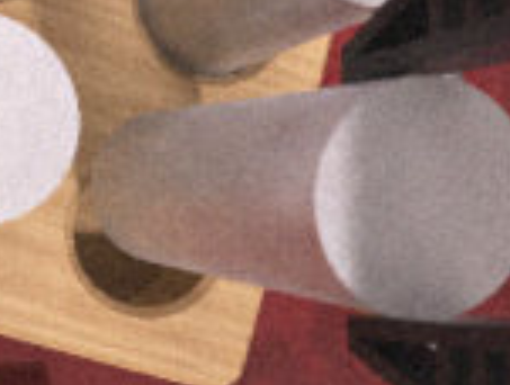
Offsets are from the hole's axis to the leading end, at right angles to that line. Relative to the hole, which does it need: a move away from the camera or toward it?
toward
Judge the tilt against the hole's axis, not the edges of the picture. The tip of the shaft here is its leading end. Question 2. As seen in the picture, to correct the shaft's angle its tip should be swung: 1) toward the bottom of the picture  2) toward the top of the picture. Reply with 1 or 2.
1
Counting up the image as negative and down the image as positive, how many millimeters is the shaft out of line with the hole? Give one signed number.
-7.9 mm
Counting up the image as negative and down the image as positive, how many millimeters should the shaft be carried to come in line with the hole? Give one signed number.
+7.9 mm
